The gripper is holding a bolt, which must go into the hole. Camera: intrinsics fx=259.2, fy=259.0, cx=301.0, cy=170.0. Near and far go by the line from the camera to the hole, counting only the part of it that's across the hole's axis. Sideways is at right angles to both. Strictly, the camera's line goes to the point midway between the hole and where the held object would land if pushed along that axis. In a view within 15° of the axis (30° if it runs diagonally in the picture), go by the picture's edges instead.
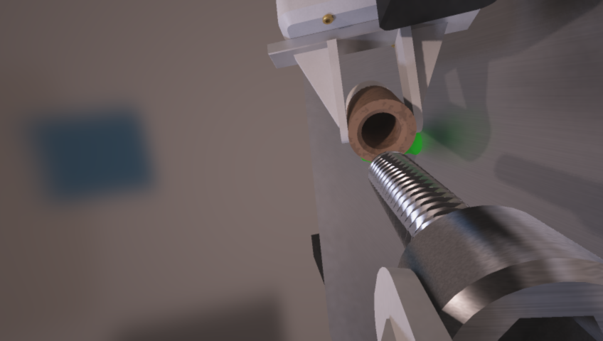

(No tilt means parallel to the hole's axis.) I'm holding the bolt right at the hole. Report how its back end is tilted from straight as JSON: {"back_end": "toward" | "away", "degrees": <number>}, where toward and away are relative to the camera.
{"back_end": "toward", "degrees": 5}
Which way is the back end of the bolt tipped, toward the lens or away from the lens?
Toward the lens
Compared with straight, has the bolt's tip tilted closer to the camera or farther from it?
Farther from the camera.
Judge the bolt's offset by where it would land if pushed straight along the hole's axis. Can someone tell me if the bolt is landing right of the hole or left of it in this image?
It's landing left of it.
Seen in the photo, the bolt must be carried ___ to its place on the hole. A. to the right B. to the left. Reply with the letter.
A
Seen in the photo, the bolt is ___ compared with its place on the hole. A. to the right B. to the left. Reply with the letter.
B
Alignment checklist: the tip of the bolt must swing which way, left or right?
right
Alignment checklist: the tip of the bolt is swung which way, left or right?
left
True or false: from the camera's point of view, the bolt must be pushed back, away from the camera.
False
